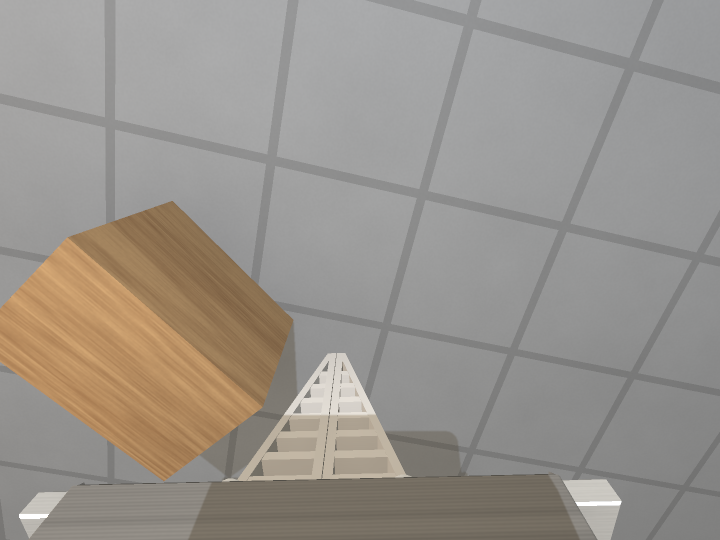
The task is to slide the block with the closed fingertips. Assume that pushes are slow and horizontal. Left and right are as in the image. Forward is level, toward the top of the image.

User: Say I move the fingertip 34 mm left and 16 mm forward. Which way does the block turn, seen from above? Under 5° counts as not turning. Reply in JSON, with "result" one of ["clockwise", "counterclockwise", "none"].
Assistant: {"result": "none"}
